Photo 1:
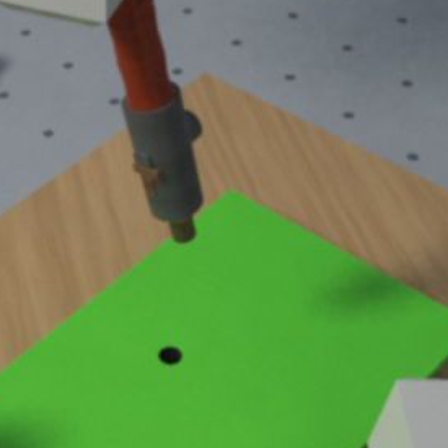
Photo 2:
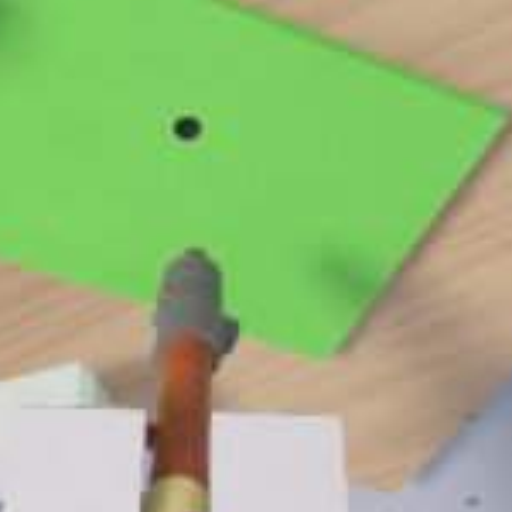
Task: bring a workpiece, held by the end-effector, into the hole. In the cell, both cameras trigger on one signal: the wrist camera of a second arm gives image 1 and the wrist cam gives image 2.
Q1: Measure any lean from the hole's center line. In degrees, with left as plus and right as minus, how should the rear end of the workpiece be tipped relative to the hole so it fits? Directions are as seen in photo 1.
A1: -14°
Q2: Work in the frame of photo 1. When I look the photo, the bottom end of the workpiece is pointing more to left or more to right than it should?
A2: right
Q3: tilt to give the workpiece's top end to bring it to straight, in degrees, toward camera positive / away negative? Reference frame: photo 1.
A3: +3°
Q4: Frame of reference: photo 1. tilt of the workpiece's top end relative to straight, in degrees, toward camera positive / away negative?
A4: -3°
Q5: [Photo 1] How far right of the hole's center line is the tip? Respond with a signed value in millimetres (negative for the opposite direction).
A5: 1.0
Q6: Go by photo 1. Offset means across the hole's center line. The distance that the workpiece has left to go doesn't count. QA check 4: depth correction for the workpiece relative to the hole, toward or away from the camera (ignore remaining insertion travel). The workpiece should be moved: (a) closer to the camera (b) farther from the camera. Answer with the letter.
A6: a
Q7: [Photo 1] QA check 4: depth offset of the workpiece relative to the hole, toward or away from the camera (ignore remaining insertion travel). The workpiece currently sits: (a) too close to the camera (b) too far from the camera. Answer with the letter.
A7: b
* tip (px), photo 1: [184, 235]
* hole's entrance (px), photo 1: [170, 355]
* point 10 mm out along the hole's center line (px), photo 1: [172, 316]
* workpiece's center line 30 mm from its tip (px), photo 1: [139, 52]
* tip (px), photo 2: [194, 259]
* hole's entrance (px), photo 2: [187, 128]
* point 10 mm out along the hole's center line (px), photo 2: [186, 172]
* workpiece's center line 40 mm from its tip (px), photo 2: [181, 441]
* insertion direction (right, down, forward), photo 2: [0.04, -0.78, 0.63]
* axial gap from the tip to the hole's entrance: 26.9 mm
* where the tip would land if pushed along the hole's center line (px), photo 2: [197, 132]
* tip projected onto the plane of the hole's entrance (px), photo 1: [176, 350]
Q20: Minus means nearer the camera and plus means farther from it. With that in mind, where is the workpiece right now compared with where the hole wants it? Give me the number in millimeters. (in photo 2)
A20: +0.6 mm
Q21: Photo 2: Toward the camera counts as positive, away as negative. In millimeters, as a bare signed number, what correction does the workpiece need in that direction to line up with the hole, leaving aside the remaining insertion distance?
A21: 0.6
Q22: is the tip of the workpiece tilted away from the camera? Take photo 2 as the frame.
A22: yes
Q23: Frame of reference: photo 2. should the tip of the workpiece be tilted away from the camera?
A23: no
